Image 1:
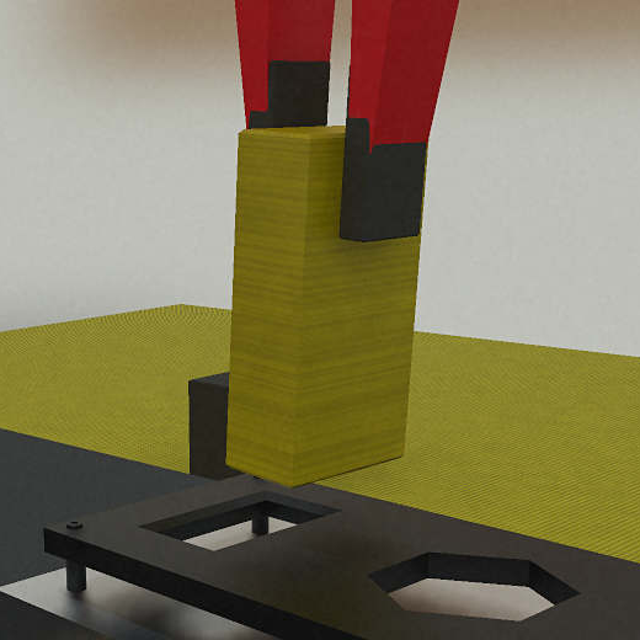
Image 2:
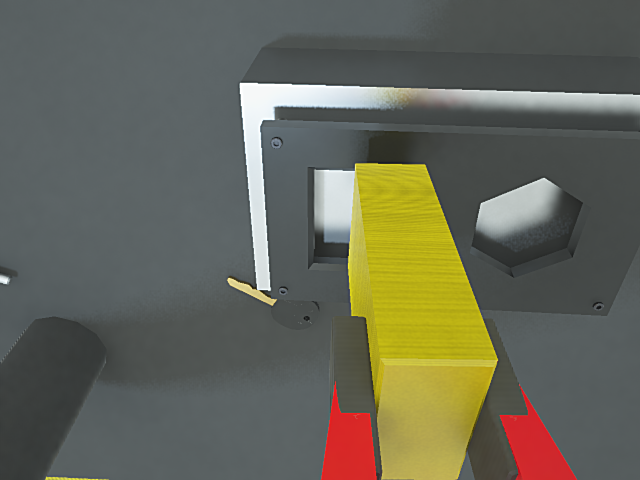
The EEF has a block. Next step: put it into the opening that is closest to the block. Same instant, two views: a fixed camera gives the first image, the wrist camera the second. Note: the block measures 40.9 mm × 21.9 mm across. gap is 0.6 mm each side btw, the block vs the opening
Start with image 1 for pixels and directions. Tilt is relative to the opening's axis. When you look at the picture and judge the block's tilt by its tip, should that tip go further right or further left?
The tip should go further right.
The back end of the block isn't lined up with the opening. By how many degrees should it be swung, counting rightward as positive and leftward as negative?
-3°
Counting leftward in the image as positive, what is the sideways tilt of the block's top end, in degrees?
-3°
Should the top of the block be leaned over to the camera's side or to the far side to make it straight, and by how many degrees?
To the far side, 3 degrees.
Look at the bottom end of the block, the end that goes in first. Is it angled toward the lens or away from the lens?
away
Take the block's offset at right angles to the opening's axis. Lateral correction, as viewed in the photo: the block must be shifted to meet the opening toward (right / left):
Left
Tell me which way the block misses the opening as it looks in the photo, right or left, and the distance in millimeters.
Right, 18.4 millimeters
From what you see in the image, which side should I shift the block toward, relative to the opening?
The left
